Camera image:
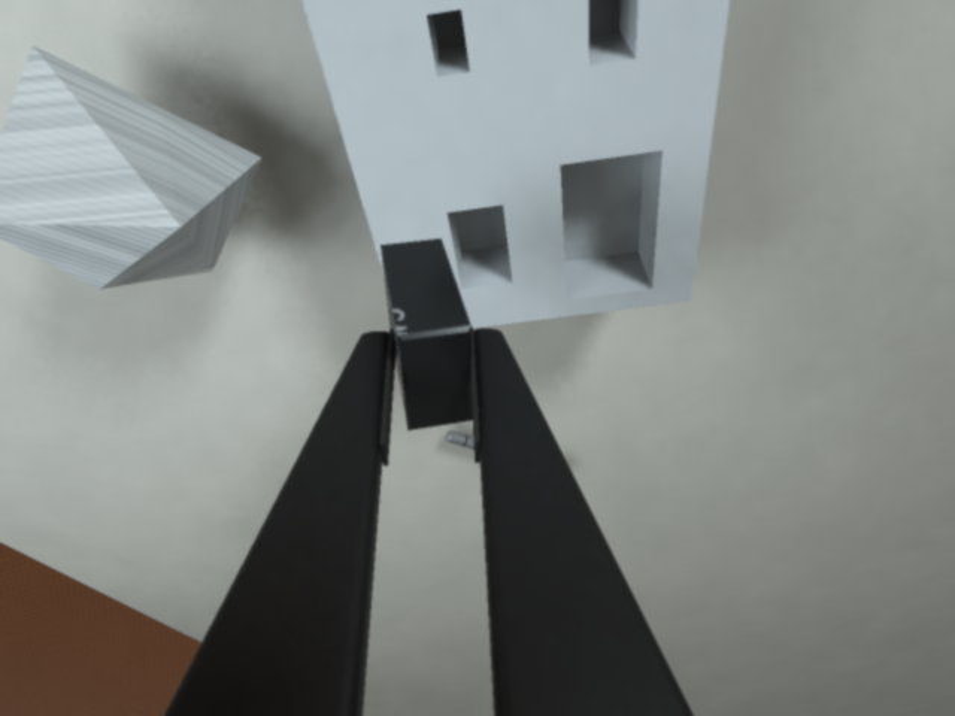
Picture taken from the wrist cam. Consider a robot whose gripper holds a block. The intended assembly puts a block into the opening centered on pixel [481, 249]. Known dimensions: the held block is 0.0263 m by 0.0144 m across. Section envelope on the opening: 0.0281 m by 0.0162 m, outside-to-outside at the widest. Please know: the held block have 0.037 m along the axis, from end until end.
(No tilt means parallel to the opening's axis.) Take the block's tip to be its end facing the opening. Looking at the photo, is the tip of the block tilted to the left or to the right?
To the left.

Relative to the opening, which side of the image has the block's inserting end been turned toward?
Left

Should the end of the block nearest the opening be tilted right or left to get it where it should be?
right

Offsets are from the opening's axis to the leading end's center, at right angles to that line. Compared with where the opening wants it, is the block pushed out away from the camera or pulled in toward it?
Pulled in

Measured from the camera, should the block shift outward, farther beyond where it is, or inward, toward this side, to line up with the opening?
Outward

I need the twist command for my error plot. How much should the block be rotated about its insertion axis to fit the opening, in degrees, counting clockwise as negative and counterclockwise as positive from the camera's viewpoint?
8°

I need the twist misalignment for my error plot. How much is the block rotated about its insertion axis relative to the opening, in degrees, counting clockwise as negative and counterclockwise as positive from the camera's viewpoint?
-8°

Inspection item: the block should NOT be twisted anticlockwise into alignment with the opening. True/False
False

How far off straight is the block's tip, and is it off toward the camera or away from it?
5°, away from the camera

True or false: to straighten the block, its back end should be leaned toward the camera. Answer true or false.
false

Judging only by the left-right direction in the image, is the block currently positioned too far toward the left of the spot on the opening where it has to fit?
Yes

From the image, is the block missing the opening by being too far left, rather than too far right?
Yes

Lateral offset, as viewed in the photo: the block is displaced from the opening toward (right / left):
Left
